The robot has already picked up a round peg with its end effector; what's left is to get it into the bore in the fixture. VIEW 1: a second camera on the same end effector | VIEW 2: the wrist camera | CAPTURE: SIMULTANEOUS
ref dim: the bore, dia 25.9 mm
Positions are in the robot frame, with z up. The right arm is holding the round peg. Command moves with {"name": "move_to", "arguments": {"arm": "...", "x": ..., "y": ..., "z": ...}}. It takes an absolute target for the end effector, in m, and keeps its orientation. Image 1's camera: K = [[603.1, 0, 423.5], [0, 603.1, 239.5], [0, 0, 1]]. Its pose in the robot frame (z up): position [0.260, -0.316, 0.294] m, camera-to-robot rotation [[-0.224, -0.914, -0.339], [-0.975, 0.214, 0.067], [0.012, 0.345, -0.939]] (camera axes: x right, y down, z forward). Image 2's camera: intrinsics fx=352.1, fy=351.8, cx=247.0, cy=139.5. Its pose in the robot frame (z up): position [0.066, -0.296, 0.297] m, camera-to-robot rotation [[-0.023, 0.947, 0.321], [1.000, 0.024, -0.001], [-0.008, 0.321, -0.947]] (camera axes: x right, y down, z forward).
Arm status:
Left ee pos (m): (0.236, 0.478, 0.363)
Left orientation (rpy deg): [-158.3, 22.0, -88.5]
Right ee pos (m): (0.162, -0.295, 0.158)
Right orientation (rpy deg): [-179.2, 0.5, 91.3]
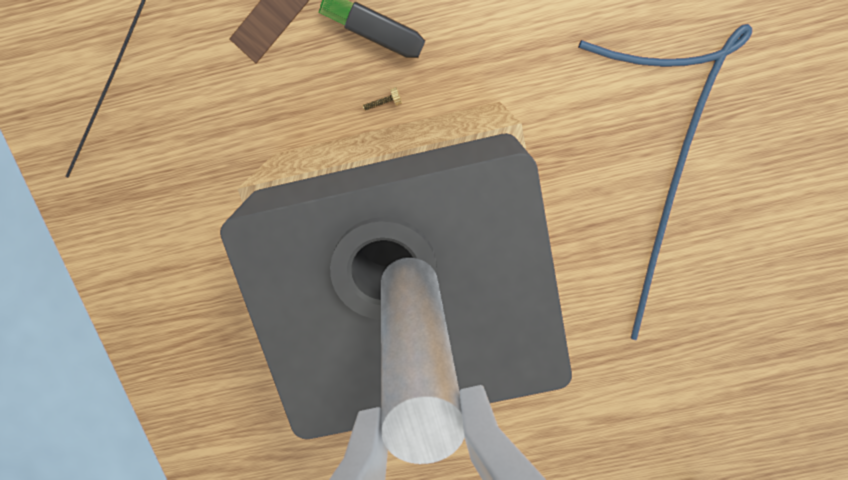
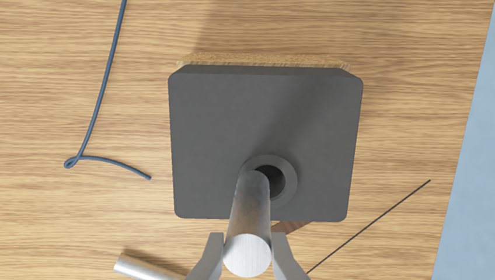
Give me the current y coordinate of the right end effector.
-0.295 m
